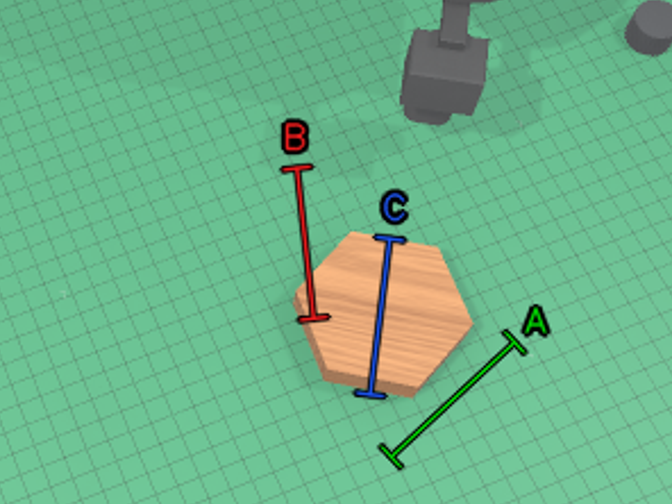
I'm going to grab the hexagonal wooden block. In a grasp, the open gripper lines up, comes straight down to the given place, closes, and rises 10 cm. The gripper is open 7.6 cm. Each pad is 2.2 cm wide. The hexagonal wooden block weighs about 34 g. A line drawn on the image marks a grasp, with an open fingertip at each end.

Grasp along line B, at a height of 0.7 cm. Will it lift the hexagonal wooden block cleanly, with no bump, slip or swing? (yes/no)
no
